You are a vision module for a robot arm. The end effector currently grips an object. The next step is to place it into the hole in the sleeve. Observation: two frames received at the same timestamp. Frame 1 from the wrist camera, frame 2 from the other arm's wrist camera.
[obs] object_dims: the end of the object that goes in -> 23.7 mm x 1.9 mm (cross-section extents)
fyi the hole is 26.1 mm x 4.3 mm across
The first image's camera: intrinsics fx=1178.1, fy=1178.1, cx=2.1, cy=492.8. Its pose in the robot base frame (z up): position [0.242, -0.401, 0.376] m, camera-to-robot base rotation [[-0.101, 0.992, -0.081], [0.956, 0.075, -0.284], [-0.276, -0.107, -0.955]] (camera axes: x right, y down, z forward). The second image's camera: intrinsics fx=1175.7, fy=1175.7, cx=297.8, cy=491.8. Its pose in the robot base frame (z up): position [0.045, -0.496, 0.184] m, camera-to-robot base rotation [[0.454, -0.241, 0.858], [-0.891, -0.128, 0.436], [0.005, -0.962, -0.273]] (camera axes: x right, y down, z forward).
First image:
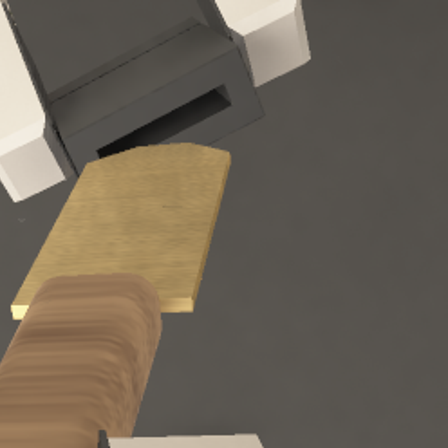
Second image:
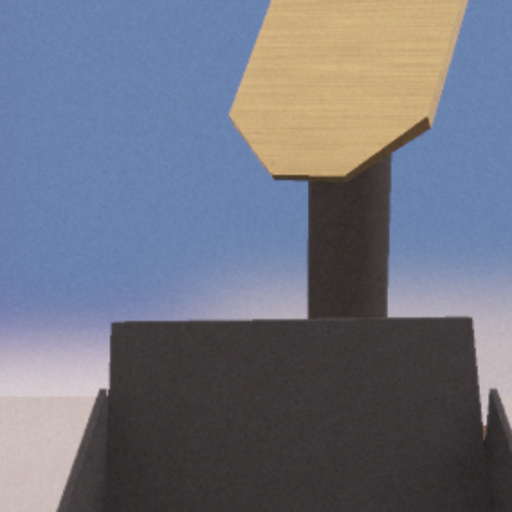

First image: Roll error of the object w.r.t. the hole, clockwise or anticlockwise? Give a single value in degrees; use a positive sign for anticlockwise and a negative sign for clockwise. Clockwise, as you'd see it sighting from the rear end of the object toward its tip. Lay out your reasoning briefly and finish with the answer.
Across its tip, its midline runs from (139, 149) to (188, 145)
Matched to the hole, that would run from (141, 157) to (186, 137)
So it's rolled about 19° clockwise
Answer: -19

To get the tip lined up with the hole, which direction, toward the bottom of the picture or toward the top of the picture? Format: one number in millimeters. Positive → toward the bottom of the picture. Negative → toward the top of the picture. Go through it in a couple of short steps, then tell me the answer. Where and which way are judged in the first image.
Tip at (163, 147), hole at (163, 127)
Gap along the axis ≈ 20.4 mm
Pushed straight in, it lands at (148, 125)
Its miss has a component of 2.6 px toward the top of the picture
Scale that way ≈ 5.53 px/mm
Offset = 2.6 / 5.53 = 0.5 mm
Answer: 0.5

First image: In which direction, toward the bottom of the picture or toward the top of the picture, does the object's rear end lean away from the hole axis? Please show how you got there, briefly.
Tip at (163, 147)
50 mm back along its center line: (116, 268)
If it were straight, that would be at (217, 223)
The difference has a component of 49.8 px toward the bottom of the picture
At about 7.26 px/mm, that's 49.8 / 7.26 = 6.9 mm
Its rear end leans asin(6.9 / 50) = 8° that way, so its tip points toward the top of the picture
Answer: Down

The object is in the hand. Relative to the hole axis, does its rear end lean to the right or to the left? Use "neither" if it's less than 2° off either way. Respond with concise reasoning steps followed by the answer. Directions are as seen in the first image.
Tip at (163, 147)
50 mm back along its center line: (116, 268)
If it were straight, that would be at (217, 223)
The difference has a component of 96.1 px to the left
At about 7.35 px/mm, that's 96.1 / 7.35 = 13.1 mm
Its rear end leans asin(13.1 / 50) = 15° that way, so its tip points to the right
Answer: Left

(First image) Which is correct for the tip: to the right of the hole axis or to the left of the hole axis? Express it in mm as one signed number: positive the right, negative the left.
-3.0

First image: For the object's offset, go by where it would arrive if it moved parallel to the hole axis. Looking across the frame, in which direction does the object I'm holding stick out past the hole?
To the left.

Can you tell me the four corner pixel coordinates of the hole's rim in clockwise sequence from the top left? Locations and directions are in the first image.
(95, 150), (224, 83), (232, 104), (105, 171)

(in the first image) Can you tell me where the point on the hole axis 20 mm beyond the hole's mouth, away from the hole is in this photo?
(180, 149)

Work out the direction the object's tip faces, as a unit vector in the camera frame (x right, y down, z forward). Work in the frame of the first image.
[0.24, -0.57, 0.79]

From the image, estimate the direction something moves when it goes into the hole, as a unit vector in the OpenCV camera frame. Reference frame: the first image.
[-0.02, -0.46, 0.89]

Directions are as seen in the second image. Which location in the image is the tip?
(308, 178)

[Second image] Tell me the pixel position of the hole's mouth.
(291, 350)

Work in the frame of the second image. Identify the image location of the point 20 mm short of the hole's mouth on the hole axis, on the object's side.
(286, 191)

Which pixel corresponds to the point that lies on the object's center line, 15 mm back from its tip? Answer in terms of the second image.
(343, 73)

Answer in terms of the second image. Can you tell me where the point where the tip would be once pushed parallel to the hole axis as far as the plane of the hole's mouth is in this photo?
(314, 342)

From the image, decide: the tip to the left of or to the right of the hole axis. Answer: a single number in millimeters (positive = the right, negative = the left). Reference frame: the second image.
2.5

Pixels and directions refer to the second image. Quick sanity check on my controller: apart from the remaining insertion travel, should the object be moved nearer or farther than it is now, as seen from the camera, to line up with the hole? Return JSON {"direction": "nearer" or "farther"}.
{"direction": "farther"}

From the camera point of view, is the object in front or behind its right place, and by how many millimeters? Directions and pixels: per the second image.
In front, 1.7 mm
